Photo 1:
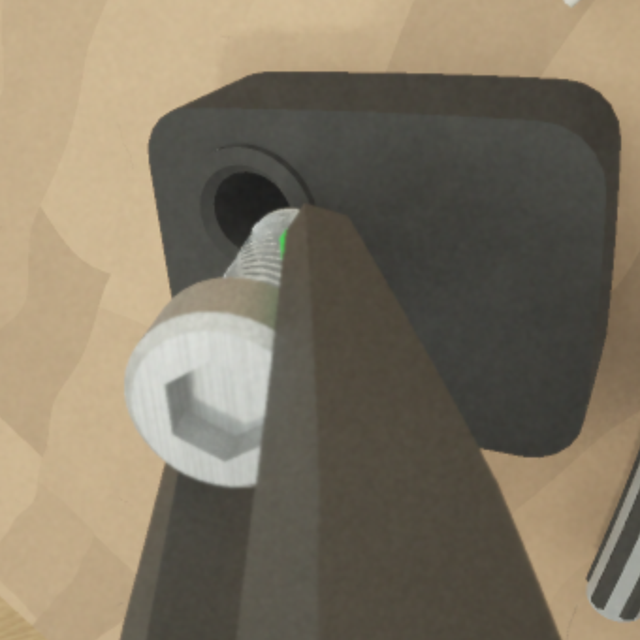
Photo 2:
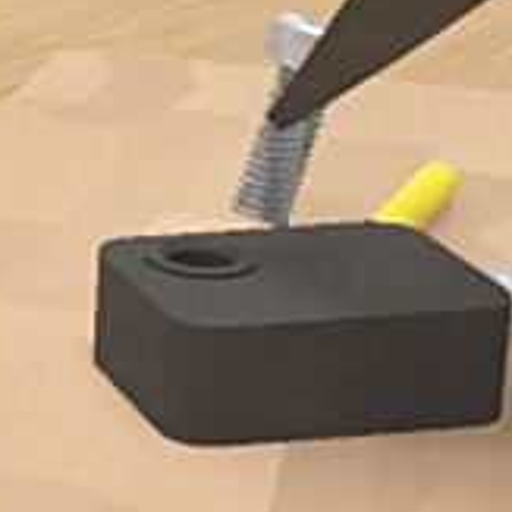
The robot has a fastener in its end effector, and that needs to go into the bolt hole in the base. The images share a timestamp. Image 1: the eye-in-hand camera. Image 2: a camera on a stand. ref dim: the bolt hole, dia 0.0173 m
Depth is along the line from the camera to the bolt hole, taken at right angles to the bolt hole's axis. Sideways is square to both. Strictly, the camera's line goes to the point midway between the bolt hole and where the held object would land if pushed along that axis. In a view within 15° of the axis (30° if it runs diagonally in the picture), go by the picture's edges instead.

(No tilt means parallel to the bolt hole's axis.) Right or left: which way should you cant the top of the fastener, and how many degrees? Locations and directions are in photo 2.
Left, 14.4 degrees
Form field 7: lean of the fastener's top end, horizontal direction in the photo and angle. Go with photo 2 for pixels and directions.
Right, 14.4°
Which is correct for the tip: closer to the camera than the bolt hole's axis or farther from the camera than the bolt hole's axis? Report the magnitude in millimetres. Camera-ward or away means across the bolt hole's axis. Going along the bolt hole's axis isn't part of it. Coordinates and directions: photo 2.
5.4 mm farther
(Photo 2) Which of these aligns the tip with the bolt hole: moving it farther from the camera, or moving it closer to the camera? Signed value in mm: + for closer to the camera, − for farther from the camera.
5.4
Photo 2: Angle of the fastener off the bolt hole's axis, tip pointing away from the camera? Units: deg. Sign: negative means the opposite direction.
-9.4
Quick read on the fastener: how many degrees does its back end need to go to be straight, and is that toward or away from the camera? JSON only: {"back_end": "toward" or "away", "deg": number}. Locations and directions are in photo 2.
{"back_end": "toward", "deg": 9.4}
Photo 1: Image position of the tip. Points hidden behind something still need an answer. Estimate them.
(293, 249)
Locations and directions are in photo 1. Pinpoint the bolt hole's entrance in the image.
(247, 218)
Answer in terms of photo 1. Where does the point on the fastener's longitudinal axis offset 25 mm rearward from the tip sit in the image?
(264, 313)
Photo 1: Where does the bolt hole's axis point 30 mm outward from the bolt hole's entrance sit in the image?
(157, 285)
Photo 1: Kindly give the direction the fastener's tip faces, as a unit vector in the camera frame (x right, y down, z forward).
[0.28, -0.39, 0.88]
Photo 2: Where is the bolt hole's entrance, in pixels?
(200, 254)
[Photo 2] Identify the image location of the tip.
(258, 216)
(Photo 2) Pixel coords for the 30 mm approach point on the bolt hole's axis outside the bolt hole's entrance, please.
(207, 143)
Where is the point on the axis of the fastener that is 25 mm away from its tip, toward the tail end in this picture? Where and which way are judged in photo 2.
(290, 125)
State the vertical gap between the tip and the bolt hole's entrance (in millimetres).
9.5
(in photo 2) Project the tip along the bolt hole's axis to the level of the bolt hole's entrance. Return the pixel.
(255, 251)
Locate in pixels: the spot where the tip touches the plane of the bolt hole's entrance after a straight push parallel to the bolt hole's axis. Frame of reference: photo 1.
(316, 228)
